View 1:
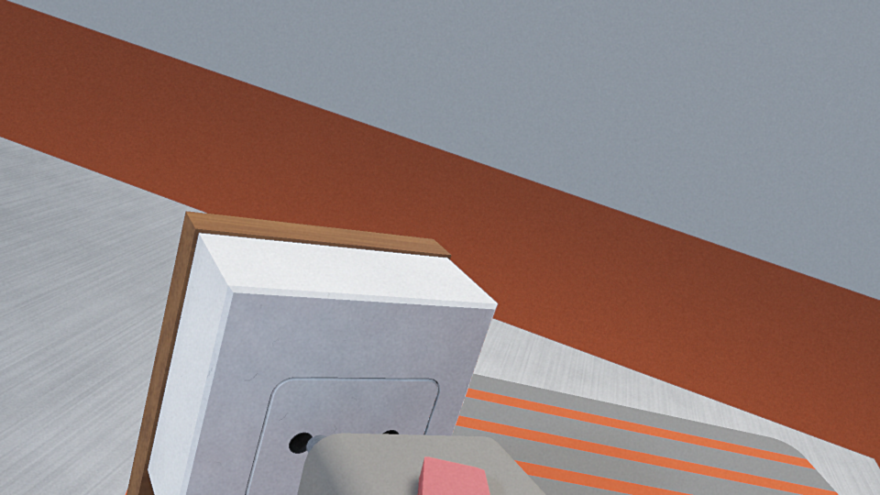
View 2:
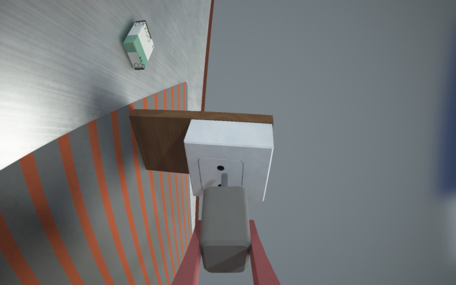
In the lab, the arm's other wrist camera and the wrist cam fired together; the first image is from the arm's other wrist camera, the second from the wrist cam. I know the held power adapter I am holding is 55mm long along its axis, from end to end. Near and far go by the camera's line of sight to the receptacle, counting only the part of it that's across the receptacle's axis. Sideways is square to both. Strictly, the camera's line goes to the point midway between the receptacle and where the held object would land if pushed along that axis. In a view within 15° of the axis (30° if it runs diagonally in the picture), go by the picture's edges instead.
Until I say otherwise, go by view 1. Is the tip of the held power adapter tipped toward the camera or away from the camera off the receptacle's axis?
Away
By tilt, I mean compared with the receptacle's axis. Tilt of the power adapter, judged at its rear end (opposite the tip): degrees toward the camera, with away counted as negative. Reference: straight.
8.2°
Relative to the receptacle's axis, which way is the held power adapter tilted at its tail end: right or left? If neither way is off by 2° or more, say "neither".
neither
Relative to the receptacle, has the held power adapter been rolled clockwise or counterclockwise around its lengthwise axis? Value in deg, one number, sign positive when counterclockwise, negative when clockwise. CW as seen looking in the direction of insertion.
0.0
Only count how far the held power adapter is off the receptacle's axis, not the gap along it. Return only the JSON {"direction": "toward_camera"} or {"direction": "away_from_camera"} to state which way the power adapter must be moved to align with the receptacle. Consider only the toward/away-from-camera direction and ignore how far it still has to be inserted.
{"direction": "away_from_camera"}
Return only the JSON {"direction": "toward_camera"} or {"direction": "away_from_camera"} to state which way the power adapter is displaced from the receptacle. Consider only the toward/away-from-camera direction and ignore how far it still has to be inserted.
{"direction": "toward_camera"}
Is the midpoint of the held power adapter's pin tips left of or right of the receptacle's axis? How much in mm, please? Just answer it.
Right, 2.6 mm
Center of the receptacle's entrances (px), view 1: x=346, y=441
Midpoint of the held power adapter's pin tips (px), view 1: x=364, y=445
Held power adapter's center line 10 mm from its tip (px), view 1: x=382, y=472
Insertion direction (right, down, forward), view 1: [-0.45, -0.41, 0.80]
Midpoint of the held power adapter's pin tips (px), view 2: x=224, y=185
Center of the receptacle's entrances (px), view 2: x=220, y=177
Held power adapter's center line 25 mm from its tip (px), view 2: x=225, y=215
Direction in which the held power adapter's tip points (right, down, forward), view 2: [-0.01, -0.59, 0.81]
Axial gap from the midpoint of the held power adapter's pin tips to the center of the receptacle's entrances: 5.7 mm
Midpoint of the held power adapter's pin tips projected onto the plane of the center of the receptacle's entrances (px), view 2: x=225, y=178
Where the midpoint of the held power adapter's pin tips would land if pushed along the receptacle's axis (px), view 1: x=353, y=427
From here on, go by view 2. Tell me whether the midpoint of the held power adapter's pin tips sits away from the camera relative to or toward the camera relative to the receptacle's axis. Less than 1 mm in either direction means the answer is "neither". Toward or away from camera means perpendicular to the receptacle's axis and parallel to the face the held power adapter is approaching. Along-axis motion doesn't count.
neither
